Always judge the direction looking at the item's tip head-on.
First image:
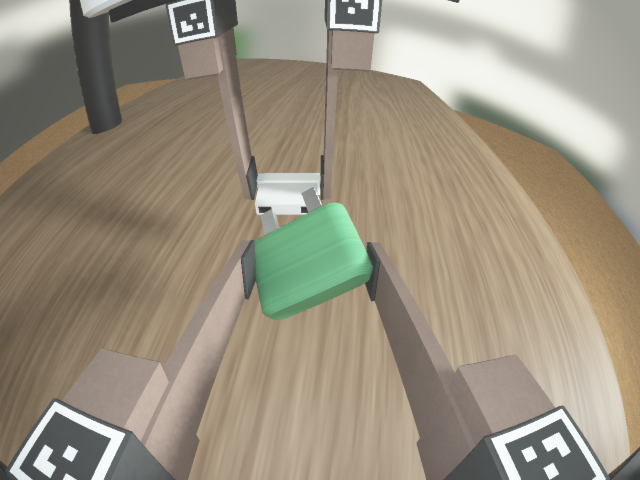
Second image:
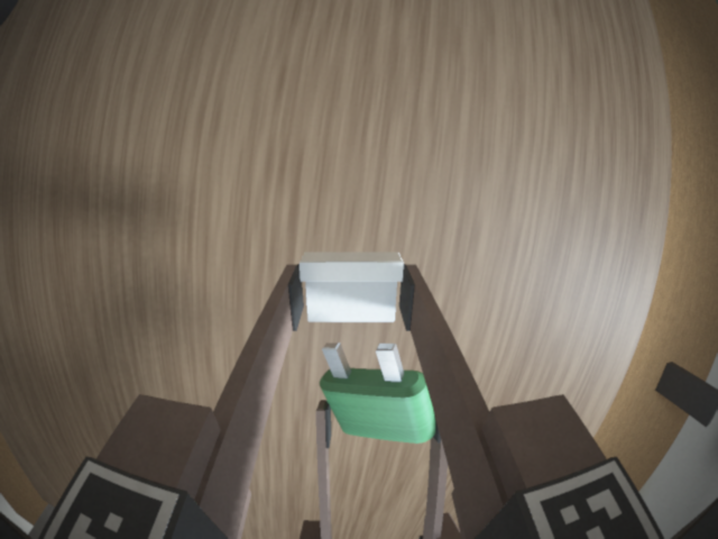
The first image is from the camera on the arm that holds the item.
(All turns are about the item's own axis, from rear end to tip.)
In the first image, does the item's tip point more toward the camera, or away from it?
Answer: away

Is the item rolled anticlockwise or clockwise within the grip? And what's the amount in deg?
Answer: 24 degrees clockwise

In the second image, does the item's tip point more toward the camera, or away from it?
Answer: toward

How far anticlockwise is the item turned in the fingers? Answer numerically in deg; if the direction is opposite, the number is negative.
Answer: -24
